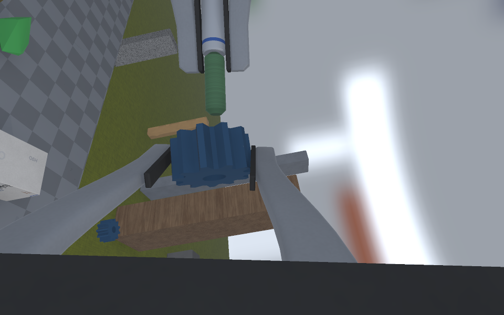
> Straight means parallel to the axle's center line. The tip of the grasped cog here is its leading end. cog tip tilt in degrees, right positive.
-4
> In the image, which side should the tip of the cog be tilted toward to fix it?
Right
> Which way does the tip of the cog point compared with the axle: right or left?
Left
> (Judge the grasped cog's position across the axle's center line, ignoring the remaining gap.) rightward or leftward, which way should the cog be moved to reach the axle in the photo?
rightward
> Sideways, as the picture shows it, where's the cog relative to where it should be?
Too far left
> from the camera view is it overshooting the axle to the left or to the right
to the left
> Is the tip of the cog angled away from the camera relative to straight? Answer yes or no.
yes
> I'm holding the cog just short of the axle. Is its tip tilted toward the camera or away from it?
Away from the camera.
